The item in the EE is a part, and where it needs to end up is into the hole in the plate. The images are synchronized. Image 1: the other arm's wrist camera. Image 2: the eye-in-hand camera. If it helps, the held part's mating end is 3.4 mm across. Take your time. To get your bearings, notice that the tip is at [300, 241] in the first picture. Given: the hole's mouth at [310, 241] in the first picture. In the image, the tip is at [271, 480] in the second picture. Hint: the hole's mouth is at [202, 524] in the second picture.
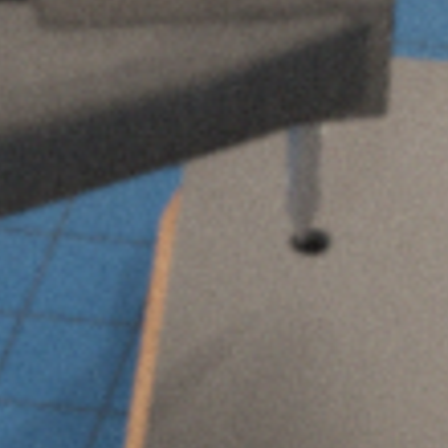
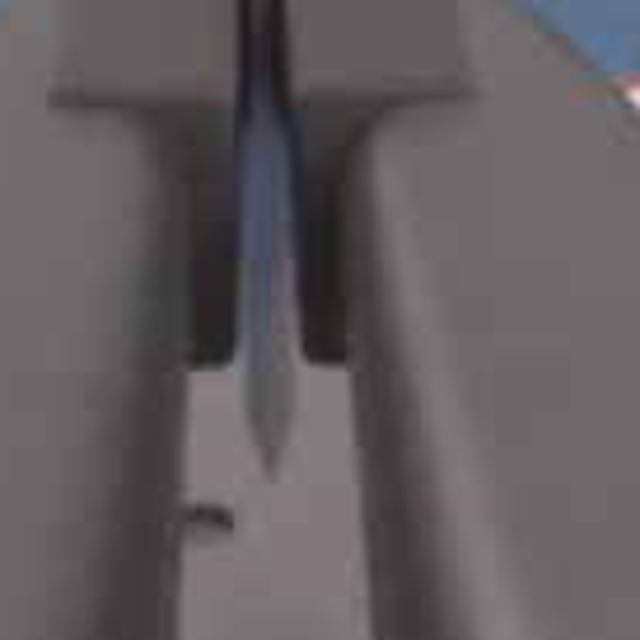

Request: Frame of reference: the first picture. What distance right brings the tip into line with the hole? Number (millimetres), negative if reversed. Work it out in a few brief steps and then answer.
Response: Tip at [300, 241], hole at [310, 241]
Gap along the axis ≈ 4.6 mm
Pushed straight in, it lands at [299, 273]
Its miss has a component of 9.9 px left
Scale that way ≈ 9.88 px/mm
Offset = 9.9 / 9.88 = 1.0 mm
=> 1.0
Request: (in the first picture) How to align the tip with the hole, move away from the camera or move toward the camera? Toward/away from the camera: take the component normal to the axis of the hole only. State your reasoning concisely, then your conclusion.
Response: The first picture: tip at [300, 241], hole at [310, 241]
The second picture: tip at [271, 480], hole at [202, 524]
Let g be the gap along the axis, d the offset away from the first picture's camera, and s the offset to the right in the first picture
s ≈ -1.0 mm
In the first picture it looks 0.0 mm out along the axis: 0.73 g + 0.69 d = 0.0
In the second picture it looks 4.4 mm across the axis (right is positive): -0.96 d + 0.27 s = 4.4
Solving: g = 4.6 mm, d = -4.9 mm
=> away
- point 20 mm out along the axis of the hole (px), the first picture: [317, 91]
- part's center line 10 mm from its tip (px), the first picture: [303, 166]
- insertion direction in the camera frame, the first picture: [-0.12, 0.68, 0.73]
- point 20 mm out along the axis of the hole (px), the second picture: [193, 239]
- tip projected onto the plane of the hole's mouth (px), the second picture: [273, 543]
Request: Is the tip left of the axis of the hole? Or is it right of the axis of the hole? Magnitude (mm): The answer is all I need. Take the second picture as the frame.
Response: right, 4.4 mm
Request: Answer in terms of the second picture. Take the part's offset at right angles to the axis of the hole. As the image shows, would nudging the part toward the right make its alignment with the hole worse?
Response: Yes
